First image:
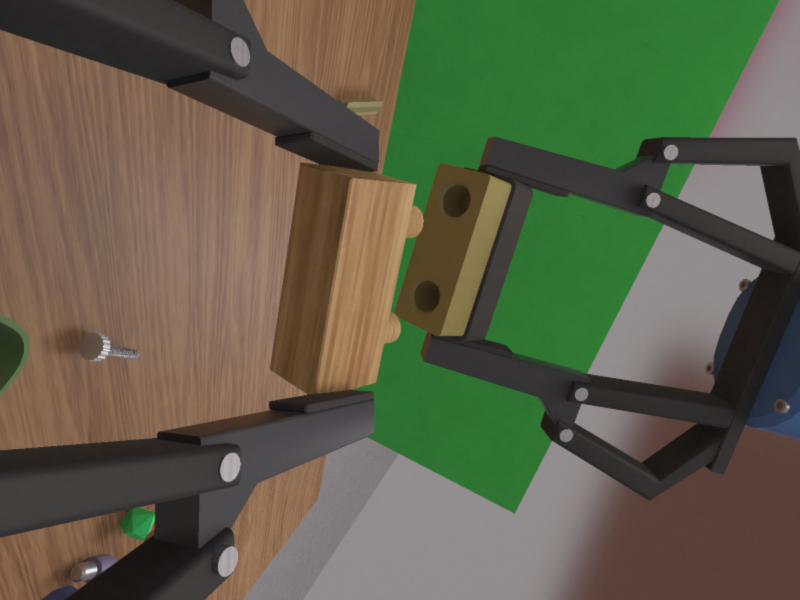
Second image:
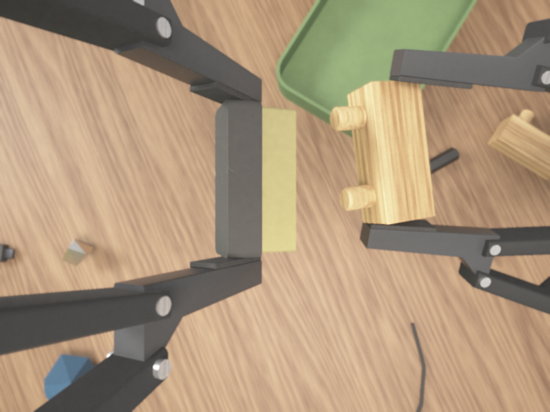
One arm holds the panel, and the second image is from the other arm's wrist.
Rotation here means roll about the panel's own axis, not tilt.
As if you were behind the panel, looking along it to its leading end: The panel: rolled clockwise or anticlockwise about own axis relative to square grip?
Clockwise

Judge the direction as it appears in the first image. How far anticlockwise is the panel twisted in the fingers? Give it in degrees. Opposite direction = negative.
-19.9
